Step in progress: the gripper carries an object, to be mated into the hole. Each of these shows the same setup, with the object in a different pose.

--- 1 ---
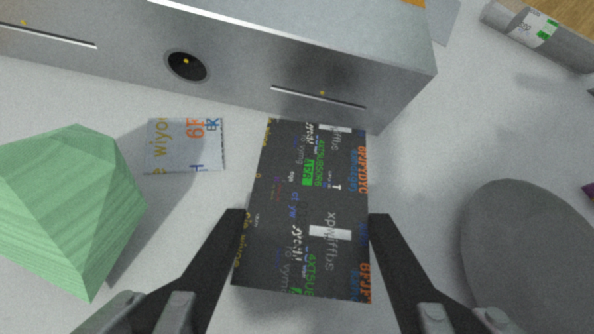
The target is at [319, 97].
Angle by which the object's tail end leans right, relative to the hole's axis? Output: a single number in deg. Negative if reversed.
-1
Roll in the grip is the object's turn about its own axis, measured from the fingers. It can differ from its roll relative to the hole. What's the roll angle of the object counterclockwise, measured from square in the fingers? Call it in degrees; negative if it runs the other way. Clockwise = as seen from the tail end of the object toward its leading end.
-5
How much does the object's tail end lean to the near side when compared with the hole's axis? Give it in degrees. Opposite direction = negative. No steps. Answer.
6
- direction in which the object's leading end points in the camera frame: [0.11, -0.84, 0.53]

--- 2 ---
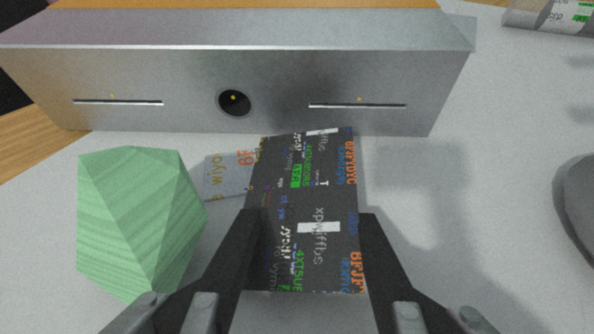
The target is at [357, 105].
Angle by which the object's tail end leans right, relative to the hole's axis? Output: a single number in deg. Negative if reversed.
-2
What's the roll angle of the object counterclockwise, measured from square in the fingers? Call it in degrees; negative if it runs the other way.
13
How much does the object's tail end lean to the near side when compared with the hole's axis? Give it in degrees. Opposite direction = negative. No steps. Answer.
0
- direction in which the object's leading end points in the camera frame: [0.09, -0.77, 0.64]

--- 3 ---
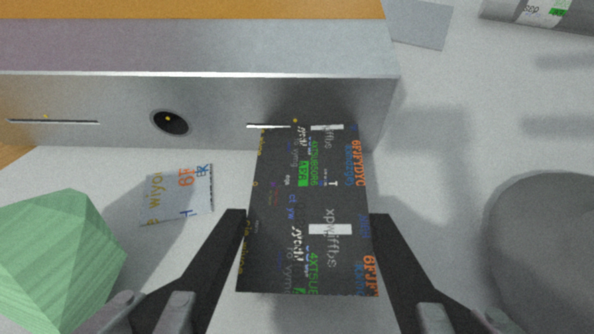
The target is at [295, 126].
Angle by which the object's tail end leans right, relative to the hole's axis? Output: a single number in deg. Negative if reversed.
0
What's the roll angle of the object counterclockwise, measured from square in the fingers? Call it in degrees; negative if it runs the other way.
5
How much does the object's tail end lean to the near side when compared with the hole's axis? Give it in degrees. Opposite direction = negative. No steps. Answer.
0
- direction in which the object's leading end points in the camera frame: [0.04, -0.82, 0.57]

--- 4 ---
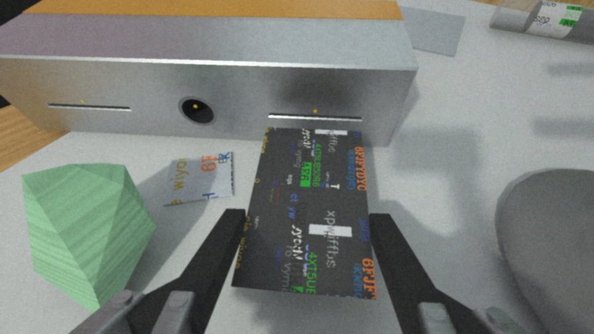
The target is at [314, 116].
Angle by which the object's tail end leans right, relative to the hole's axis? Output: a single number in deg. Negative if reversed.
0
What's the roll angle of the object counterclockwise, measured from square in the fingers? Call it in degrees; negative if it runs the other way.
0
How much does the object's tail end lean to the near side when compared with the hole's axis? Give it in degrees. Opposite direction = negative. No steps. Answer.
0
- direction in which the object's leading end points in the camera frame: [0.09, -0.79, 0.60]

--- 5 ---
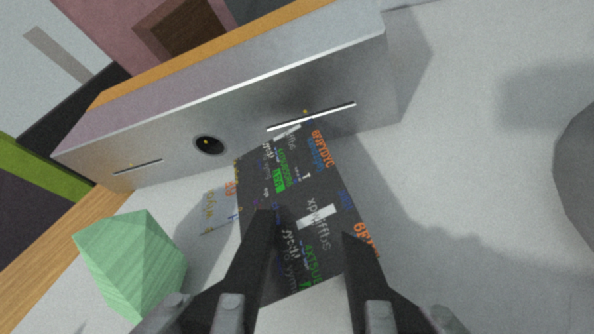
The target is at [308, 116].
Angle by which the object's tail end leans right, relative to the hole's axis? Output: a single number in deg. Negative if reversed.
15
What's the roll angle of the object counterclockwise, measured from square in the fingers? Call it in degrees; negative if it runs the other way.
25
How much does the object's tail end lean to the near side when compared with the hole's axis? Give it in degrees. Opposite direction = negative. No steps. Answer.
9
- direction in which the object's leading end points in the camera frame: [-0.23, -0.69, 0.68]

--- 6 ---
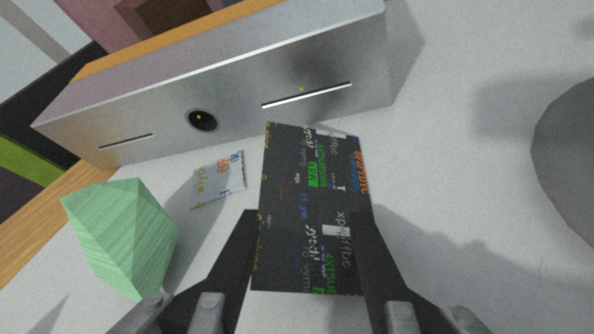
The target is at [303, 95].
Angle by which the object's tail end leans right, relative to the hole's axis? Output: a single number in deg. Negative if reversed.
2
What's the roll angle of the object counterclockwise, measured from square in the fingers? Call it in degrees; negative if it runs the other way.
-15
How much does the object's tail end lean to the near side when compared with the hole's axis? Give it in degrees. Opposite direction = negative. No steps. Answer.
1
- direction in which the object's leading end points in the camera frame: [0.00, -0.80, 0.60]

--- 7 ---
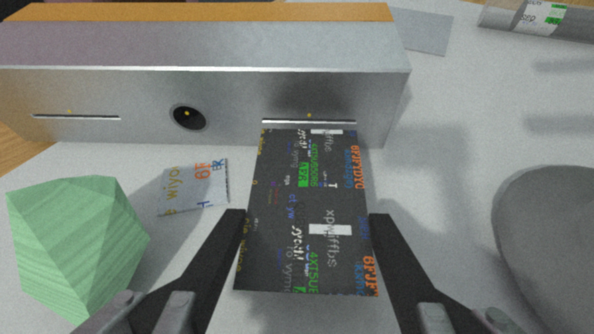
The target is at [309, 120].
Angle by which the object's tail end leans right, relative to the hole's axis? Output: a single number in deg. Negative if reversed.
0
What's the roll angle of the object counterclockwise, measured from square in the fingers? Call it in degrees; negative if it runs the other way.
0
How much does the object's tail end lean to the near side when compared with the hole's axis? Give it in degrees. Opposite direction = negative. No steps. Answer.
0
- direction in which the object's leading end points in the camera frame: [0.05, -0.79, 0.61]
